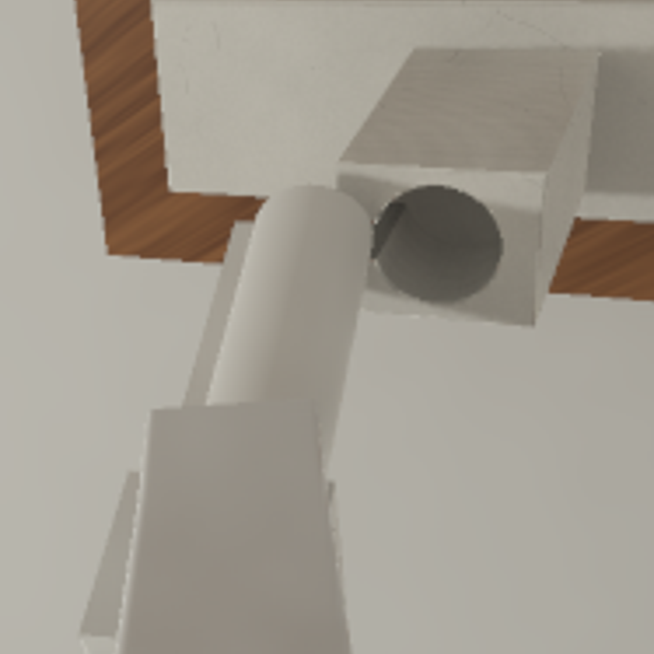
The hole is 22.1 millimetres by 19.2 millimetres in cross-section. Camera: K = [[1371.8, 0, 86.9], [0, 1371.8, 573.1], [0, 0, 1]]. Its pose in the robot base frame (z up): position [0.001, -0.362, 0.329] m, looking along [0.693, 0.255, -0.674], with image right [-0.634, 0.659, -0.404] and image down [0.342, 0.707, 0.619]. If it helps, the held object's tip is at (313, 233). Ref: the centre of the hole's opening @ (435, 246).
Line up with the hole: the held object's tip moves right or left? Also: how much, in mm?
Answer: right, 17.0 mm
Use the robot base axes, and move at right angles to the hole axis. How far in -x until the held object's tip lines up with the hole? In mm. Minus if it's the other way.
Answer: 13.1
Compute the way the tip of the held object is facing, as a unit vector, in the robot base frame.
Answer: [-0.03, -0.25, -0.97]
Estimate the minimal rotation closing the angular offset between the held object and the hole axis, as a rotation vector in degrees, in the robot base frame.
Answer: [14, -2, 0]
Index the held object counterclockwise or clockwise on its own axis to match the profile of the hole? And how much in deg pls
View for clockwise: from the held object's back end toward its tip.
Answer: 0 deg
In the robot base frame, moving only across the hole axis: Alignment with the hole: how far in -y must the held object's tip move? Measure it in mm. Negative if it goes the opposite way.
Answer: -12.7
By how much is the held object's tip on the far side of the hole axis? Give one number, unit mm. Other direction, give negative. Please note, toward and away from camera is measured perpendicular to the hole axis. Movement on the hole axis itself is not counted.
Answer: 6.6
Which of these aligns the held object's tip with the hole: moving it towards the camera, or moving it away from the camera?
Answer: towards
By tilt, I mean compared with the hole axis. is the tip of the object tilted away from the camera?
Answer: no
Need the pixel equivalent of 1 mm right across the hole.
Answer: 6.7
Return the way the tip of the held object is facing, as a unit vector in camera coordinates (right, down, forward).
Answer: [0.24, -0.78, 0.57]
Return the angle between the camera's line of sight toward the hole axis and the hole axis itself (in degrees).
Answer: 29 deg
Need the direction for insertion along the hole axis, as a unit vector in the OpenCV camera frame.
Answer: [0.40, -0.62, 0.67]
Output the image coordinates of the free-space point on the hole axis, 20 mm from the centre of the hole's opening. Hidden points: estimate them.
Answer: (402, 312)
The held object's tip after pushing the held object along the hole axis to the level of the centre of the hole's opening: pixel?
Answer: (318, 226)
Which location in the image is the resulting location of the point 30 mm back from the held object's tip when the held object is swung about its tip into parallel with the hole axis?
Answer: (250, 331)
